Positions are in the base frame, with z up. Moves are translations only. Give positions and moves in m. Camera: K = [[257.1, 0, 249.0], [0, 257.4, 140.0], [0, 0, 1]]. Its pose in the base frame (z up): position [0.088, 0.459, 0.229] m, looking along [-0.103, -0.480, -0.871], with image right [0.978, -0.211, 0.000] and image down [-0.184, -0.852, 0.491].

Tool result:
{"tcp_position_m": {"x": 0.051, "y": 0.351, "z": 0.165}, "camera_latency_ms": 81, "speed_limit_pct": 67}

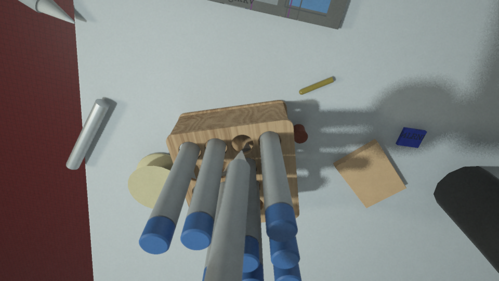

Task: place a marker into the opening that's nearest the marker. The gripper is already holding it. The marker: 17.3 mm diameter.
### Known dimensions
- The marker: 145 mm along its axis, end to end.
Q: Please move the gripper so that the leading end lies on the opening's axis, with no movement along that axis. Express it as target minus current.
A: {"x": 0.001, "y": 0.000, "z": 0.000}

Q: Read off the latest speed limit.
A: 67%

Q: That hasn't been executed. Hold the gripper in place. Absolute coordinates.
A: {"x": 0.051, "y": 0.351, "z": 0.165}
